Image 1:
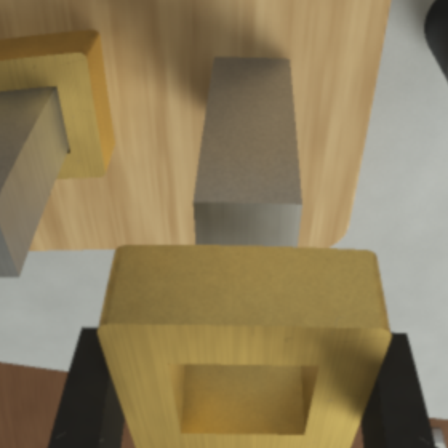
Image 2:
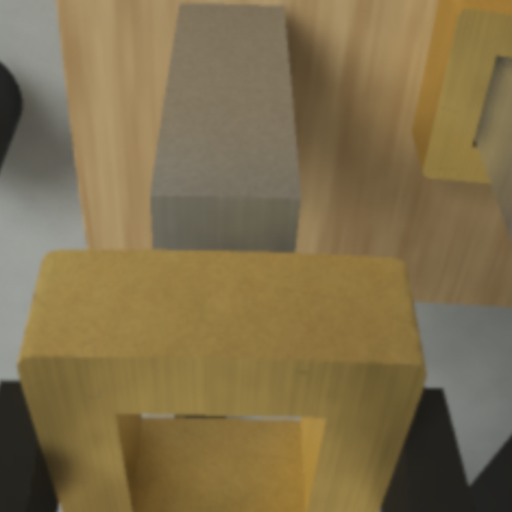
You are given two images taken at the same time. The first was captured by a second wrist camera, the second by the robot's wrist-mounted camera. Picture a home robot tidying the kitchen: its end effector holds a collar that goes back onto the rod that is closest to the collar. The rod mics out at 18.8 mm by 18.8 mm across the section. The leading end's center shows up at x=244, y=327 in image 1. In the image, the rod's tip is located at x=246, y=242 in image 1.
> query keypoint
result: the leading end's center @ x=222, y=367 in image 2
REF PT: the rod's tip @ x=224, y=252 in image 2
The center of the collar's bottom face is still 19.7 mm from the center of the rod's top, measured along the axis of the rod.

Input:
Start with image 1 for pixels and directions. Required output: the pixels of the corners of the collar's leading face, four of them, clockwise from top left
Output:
x=112, y=243, x=379, y=248, x=340, y=388, x=145, y=385
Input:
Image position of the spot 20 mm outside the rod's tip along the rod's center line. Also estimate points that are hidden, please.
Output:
x=244, y=328
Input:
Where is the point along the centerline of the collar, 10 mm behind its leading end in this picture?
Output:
x=243, y=379
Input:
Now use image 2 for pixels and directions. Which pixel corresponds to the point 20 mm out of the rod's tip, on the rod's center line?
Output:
x=221, y=369
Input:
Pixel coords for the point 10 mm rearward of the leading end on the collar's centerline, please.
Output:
x=220, y=439
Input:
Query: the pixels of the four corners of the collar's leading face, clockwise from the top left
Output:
x=39, y=248, x=409, y=256, x=355, y=457, x=85, y=451
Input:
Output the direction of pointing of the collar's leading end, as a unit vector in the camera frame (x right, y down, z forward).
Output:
[-0.01, -0.83, 0.57]
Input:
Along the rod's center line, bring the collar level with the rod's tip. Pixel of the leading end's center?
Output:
x=224, y=252
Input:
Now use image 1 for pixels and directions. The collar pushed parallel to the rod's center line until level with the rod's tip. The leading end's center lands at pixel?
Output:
x=246, y=242
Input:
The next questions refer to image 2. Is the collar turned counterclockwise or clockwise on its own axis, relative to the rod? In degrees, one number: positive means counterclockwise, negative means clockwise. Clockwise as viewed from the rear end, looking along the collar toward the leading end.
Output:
0
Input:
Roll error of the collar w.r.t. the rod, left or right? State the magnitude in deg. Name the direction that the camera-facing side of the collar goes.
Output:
0°
